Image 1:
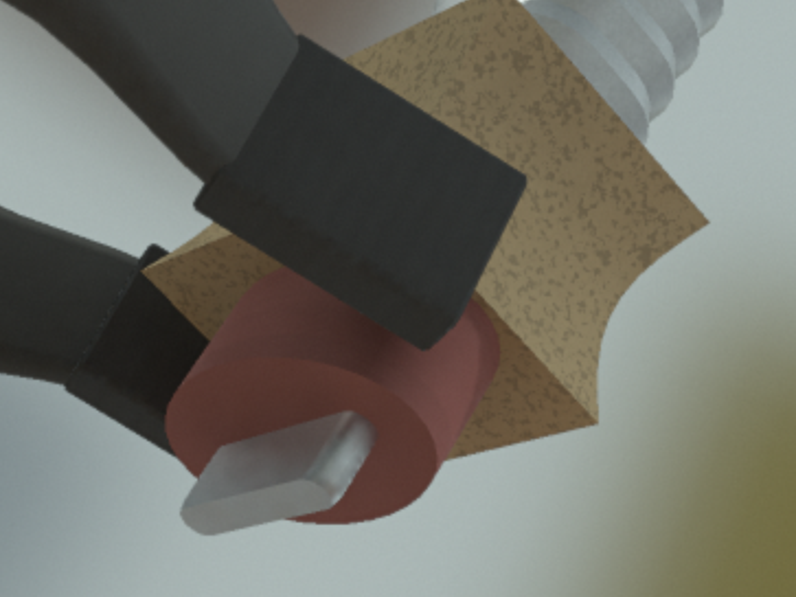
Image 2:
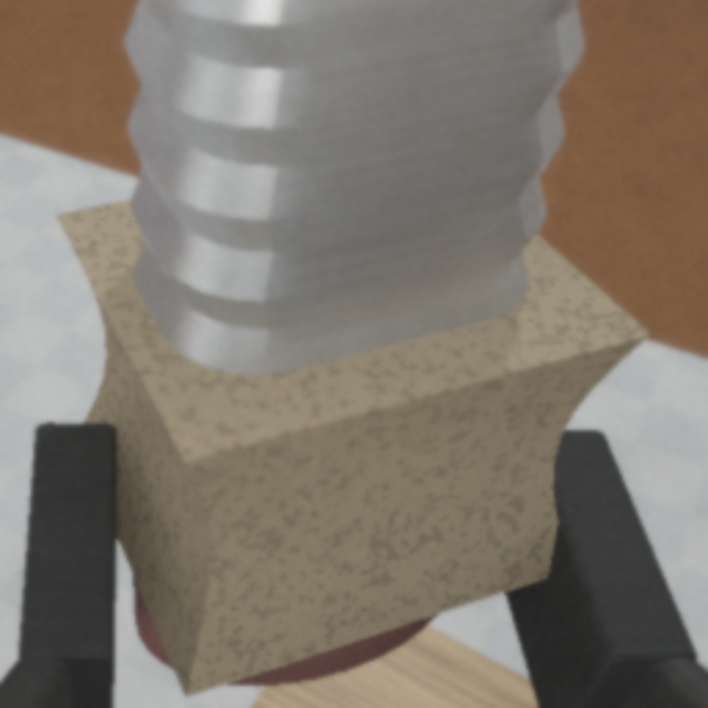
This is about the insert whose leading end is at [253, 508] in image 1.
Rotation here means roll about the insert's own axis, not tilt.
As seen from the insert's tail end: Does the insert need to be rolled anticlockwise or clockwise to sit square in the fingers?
Clockwise
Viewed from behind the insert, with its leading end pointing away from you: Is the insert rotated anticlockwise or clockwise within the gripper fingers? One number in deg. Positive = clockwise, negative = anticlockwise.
-18
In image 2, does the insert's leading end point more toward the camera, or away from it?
Away
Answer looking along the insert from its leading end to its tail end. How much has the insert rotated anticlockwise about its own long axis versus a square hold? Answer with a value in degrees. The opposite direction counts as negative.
-18
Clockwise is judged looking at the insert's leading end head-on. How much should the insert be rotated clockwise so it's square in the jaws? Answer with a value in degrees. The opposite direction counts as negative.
-18
